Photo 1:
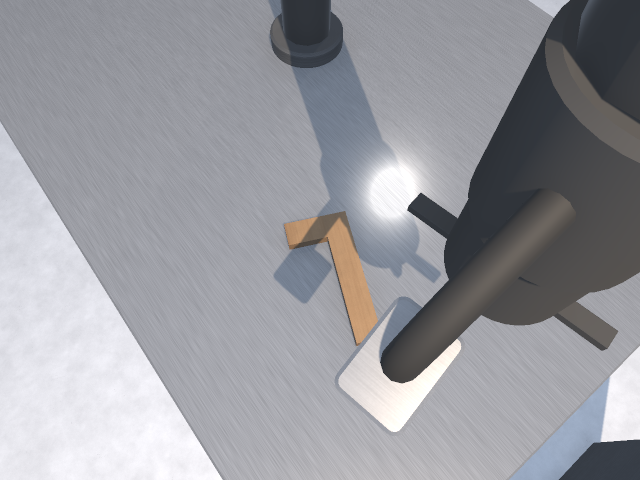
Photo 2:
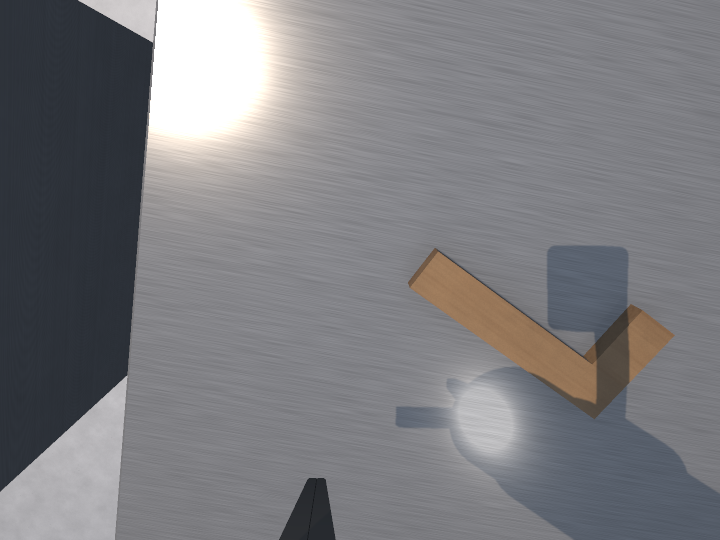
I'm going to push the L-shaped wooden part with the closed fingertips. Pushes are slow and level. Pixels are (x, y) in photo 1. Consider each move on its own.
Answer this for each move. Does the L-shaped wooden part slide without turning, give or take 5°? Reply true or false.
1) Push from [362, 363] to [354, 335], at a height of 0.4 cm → true
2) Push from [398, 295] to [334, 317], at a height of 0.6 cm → false
